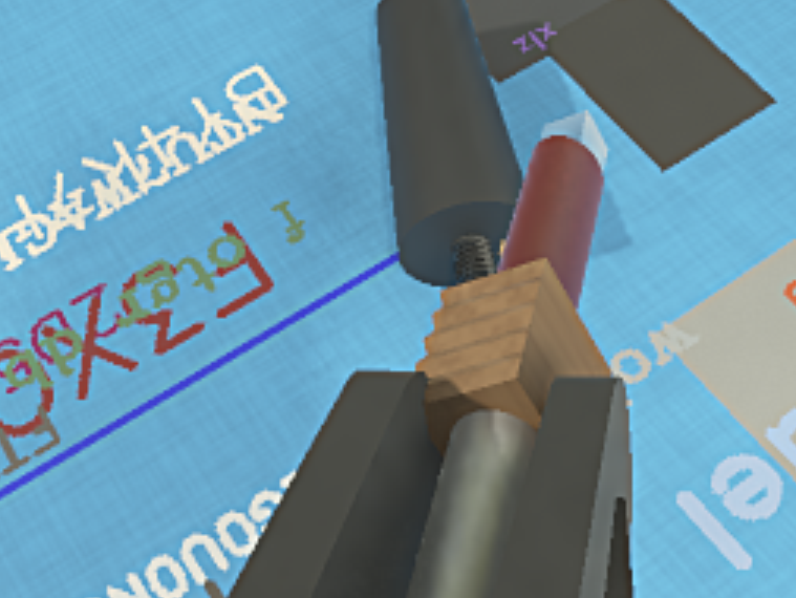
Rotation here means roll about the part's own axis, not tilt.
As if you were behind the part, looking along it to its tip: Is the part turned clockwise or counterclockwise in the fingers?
Counterclockwise
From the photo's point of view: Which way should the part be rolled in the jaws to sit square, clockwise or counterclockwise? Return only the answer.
Clockwise
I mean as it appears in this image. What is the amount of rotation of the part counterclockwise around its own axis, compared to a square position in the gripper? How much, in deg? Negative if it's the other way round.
21
